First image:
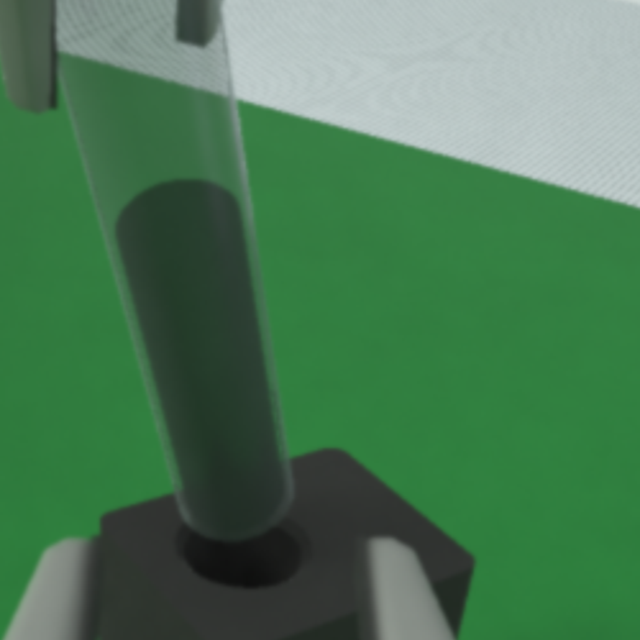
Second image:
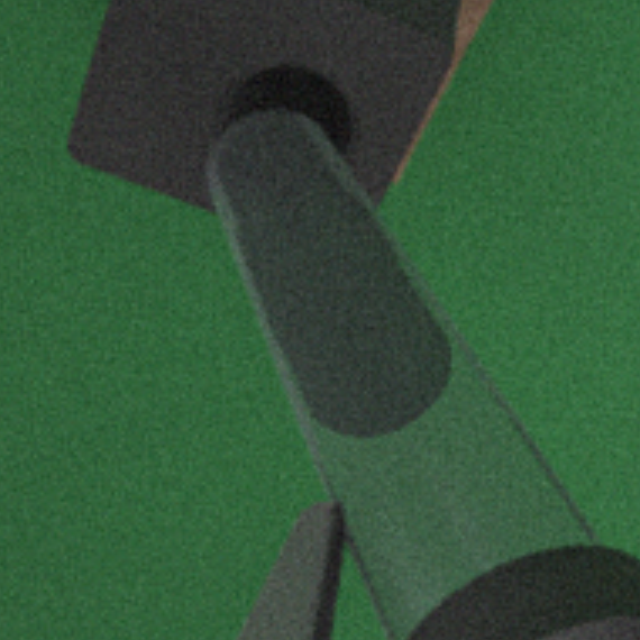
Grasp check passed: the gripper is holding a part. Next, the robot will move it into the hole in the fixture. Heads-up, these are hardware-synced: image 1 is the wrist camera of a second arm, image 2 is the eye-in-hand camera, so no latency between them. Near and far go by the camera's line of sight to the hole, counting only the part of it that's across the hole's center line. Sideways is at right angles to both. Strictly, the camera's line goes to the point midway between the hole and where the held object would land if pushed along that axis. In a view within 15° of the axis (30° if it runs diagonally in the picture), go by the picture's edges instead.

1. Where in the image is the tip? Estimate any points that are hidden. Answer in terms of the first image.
[236, 496]
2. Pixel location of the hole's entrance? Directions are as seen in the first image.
[243, 545]
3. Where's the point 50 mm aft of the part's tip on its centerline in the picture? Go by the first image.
[198, 318]
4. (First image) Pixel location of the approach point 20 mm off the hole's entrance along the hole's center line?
[251, 461]
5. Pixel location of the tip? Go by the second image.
[269, 167]
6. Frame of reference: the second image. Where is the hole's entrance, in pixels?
[286, 129]
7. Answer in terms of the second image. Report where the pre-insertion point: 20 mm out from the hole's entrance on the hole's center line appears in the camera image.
[265, 172]
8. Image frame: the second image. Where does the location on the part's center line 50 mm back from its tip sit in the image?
[336, 295]
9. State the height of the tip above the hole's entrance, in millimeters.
9.5 mm
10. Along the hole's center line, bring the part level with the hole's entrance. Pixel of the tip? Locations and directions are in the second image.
[279, 147]
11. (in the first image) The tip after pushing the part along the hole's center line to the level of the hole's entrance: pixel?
[233, 534]
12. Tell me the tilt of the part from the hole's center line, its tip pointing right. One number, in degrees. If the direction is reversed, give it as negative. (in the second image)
-19
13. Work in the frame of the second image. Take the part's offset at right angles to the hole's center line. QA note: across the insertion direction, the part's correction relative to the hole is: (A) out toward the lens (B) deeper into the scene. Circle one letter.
A
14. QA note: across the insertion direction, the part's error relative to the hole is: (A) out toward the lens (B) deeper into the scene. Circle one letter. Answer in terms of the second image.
B
